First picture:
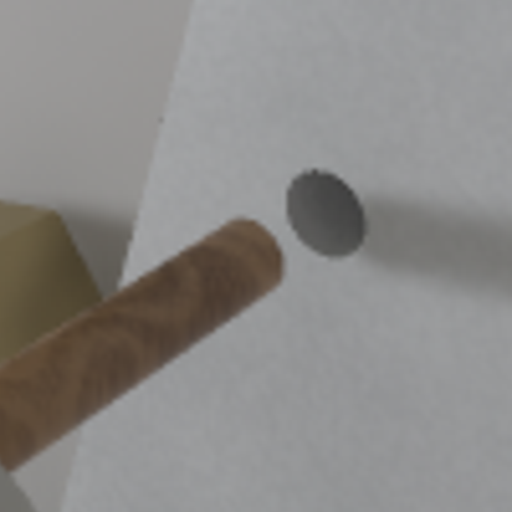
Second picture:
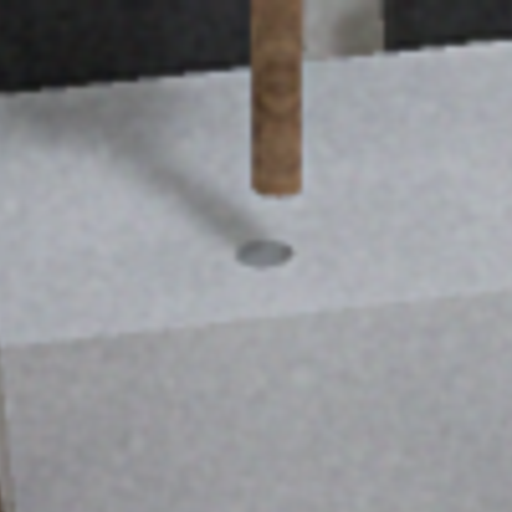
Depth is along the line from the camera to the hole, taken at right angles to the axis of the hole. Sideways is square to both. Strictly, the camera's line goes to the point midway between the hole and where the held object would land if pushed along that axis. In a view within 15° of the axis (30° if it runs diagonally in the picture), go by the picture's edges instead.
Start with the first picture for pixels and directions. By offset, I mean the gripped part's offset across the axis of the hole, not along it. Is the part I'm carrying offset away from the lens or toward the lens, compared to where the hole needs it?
It's offset away from the lens.
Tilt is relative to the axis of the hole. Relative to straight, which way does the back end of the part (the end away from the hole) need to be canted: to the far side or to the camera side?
Camera side
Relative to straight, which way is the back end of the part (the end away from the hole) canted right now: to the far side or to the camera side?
Far side
